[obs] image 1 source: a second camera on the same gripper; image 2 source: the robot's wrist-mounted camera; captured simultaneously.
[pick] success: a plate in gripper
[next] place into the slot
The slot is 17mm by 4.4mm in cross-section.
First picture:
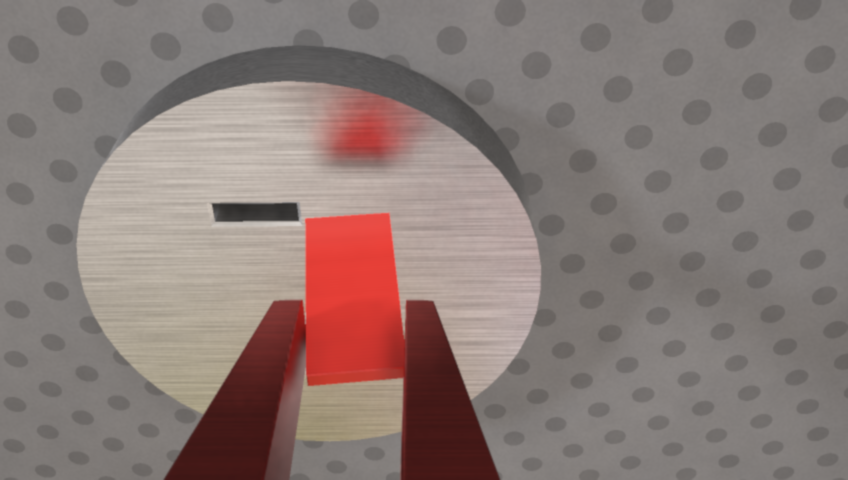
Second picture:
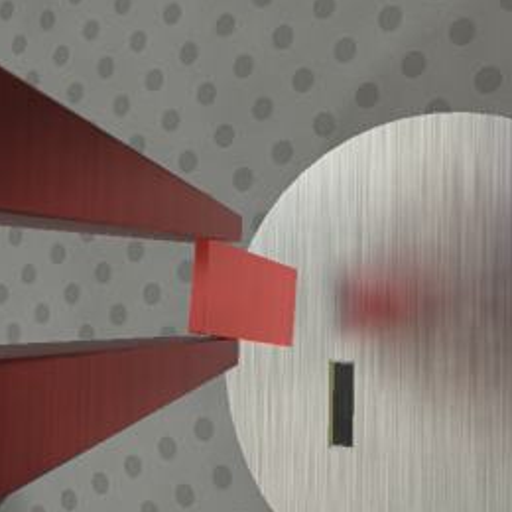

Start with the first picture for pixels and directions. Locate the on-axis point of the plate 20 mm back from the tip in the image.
(352, 299)
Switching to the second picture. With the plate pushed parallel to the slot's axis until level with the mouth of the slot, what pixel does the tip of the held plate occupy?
(315, 307)
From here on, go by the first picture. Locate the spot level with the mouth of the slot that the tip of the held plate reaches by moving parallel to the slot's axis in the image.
(352, 187)
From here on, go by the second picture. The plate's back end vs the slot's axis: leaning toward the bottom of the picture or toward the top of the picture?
Up
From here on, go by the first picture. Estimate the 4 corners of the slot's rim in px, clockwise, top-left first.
(210, 205), (296, 205), (298, 223), (214, 223)
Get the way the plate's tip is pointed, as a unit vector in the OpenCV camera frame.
[-0.11, -0.68, 0.73]
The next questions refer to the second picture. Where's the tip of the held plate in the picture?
(288, 307)
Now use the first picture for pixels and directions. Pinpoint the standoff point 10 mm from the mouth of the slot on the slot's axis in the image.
(246, 244)
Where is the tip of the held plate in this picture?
(347, 220)
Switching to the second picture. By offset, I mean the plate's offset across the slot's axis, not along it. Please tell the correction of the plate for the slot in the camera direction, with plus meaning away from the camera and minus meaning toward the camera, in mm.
-3.3 mm
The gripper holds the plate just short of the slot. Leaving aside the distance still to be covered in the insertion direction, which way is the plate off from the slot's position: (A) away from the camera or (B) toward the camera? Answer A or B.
A
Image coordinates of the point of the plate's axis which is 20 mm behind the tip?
(243, 296)
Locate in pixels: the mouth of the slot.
(341, 404)
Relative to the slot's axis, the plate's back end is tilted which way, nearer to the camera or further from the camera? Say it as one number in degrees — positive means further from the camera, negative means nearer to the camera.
-7
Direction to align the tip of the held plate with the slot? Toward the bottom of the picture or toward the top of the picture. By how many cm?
Down, 2.05 cm
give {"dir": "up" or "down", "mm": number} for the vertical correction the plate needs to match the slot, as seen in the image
{"dir": "down", "mm": 20.5}
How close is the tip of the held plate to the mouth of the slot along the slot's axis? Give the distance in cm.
1.12 cm
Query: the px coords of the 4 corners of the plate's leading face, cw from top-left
(285, 269), (298, 269), (292, 347), (279, 346)
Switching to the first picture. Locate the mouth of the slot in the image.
(255, 214)
